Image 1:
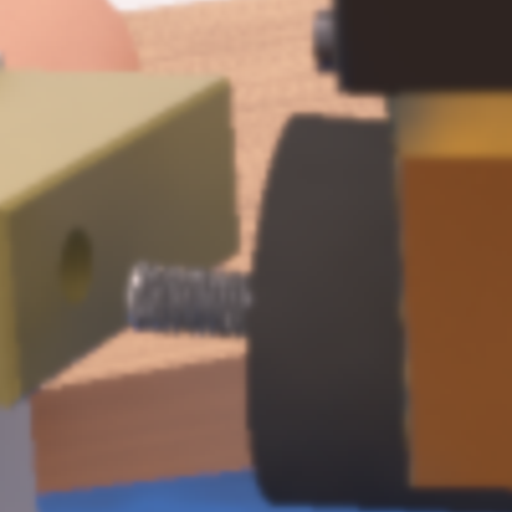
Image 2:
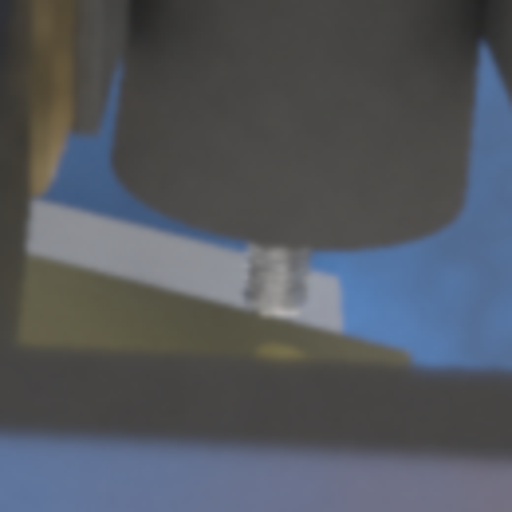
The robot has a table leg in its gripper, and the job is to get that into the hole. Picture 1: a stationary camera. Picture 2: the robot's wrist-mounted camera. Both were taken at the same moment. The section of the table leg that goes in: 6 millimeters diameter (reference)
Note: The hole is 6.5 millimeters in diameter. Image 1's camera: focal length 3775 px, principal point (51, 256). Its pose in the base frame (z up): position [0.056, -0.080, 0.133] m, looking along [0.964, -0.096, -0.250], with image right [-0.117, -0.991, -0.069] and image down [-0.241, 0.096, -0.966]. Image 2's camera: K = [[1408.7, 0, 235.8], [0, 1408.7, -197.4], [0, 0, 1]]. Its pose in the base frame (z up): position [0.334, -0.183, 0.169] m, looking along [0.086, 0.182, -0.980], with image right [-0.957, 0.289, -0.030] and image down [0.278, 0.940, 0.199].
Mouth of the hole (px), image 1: (76, 265)
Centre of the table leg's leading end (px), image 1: (137, 298)
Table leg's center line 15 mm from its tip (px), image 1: (316, 310)
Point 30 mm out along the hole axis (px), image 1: (422, 283)
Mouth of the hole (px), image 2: (287, 367)
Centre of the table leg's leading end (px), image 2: (274, 300)
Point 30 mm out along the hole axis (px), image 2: (379, 64)
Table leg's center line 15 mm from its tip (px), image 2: (290, 144)
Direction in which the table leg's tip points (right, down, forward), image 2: [-0.09, 0.99, 0.14]
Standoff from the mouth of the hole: 4.2 mm
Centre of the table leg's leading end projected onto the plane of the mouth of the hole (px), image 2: (262, 340)
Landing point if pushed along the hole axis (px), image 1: (91, 295)

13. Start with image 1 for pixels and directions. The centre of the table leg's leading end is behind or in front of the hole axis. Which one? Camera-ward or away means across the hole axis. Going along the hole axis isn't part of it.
Behind

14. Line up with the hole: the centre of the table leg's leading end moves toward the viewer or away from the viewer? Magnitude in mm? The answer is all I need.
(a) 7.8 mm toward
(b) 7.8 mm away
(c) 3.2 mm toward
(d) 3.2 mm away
c

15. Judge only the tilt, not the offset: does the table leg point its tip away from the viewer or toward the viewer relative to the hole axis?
Toward

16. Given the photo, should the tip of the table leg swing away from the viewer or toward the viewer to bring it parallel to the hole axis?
Away

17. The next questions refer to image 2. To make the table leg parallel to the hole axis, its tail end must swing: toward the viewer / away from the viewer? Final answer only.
Toward

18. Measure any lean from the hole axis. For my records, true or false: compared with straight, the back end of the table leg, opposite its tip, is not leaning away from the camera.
False
